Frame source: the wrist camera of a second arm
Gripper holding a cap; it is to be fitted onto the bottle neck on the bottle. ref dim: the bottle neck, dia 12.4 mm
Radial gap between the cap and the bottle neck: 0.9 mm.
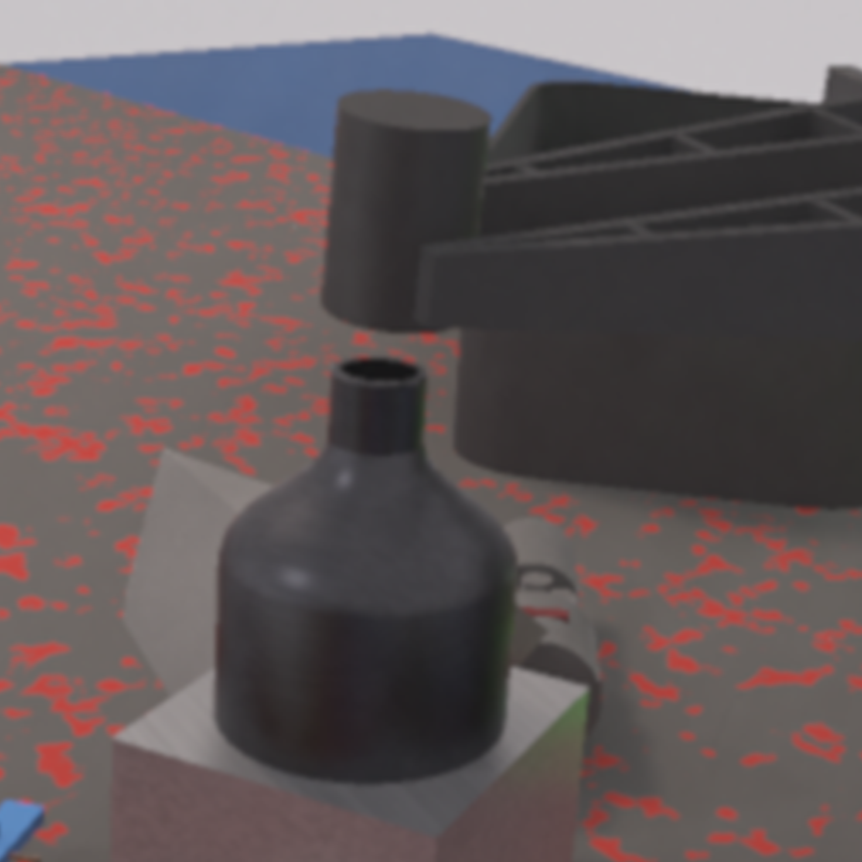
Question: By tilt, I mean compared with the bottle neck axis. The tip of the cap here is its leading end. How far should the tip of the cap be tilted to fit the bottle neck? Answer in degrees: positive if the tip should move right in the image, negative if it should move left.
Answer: +2°

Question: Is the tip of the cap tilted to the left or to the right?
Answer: The tip is tilted to the left.

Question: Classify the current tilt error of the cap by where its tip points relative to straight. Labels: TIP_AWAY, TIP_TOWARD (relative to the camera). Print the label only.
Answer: TIP_AWAY

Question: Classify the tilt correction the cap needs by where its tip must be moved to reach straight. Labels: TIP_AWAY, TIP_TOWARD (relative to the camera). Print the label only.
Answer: TIP_TOWARD
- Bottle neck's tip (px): (379, 369)
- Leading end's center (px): (394, 308)
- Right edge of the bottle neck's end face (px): (428, 372)
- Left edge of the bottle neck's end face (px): (330, 367)
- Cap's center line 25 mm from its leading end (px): (414, 115)
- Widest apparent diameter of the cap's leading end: 149 px
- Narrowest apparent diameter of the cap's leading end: 50 px
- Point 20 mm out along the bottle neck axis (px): (388, 216)
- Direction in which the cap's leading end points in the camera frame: [-0.12, 0.93, 0.35]
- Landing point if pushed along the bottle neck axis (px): (391, 368)
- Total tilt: 4°
